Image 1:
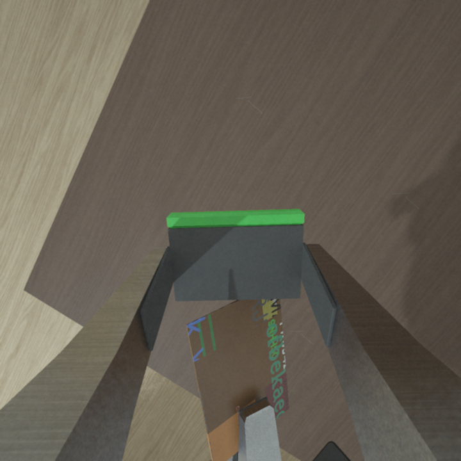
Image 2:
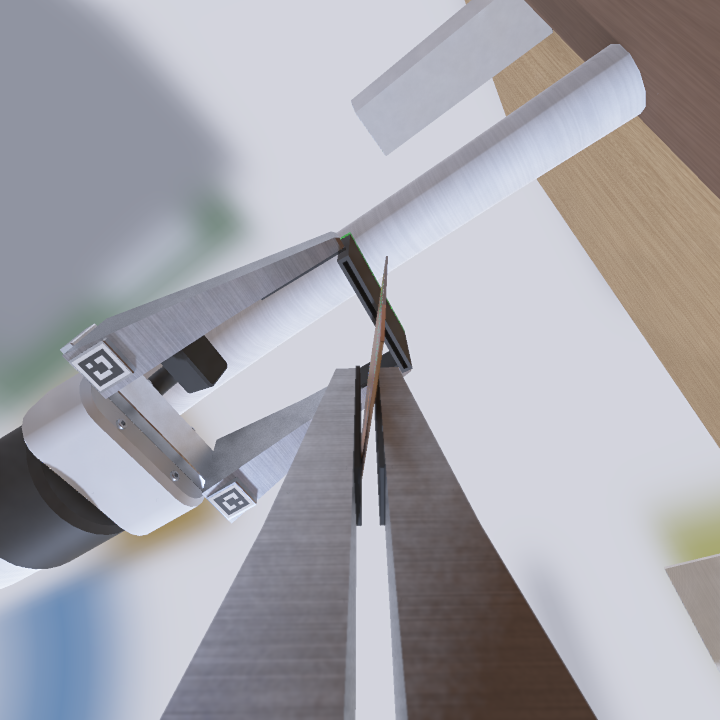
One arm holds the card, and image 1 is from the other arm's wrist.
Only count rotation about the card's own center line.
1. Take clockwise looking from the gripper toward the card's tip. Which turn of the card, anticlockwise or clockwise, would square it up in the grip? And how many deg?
8.6° anticlockwise
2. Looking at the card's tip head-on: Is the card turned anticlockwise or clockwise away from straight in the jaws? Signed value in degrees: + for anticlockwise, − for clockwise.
+8.6
